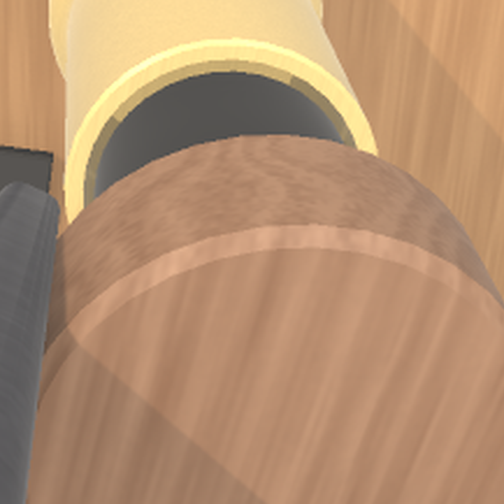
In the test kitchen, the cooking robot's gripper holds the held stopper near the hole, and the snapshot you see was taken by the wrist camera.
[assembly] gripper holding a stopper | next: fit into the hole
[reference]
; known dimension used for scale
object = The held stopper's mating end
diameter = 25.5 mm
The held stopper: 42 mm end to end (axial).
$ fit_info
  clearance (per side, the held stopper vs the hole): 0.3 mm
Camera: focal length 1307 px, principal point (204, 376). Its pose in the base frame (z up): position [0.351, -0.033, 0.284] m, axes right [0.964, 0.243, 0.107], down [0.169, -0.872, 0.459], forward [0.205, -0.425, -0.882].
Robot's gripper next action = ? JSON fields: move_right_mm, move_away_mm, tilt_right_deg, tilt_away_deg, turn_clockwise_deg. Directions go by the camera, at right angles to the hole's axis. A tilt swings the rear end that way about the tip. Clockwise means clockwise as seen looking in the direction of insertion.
{"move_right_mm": 0.0, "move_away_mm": 0.0, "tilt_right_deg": 0, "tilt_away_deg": 0, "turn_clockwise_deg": 0}
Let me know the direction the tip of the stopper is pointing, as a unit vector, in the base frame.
[0.00, 0.10, -0.99]
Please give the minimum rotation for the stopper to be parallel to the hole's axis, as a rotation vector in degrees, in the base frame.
[0, 0, 0]
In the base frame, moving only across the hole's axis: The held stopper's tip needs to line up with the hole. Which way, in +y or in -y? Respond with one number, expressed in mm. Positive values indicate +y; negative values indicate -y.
0
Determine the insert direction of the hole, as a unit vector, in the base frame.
[0.00, 0.11, -0.99]
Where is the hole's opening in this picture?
(223, 194)
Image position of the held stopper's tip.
(223, 195)
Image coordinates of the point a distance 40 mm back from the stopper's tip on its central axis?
(278, 452)
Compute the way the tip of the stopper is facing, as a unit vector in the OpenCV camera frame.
[-0.08, -0.55, 0.83]
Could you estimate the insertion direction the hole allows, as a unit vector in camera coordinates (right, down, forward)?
[-0.08, -0.55, 0.83]
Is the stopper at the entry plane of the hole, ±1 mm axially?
yes
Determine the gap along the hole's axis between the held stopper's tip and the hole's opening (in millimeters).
0 mm
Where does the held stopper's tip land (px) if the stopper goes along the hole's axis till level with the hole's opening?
(223, 194)
